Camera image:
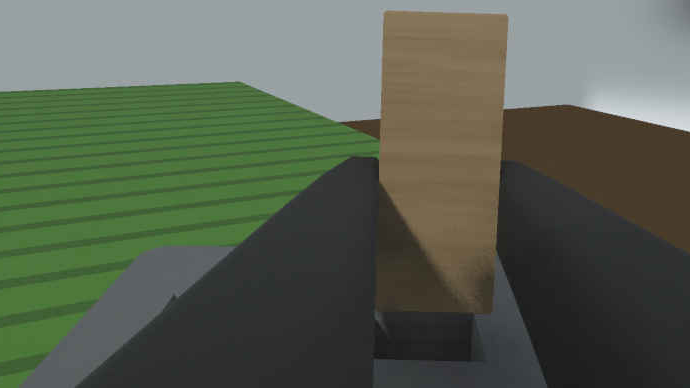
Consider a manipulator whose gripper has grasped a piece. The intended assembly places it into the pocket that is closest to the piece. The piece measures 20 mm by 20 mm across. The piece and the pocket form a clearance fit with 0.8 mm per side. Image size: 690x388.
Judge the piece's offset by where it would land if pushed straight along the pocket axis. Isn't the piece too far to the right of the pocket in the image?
Yes
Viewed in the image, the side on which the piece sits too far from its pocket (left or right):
Right
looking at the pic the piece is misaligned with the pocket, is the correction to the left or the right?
to the left
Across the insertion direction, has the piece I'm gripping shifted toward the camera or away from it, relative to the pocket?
It has shifted toward the camera.
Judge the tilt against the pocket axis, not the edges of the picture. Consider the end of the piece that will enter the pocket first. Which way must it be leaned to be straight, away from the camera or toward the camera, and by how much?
Away from the camera, 2°
